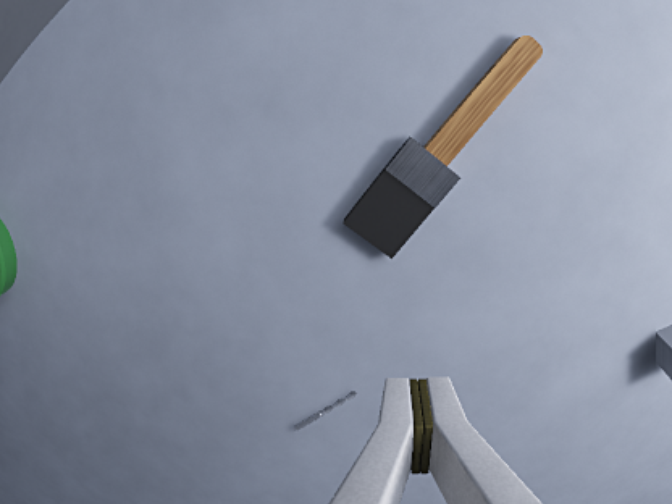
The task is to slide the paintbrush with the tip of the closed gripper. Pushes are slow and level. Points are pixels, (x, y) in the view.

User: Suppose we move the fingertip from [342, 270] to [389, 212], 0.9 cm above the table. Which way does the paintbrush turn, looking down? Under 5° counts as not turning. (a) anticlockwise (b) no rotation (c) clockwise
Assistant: b
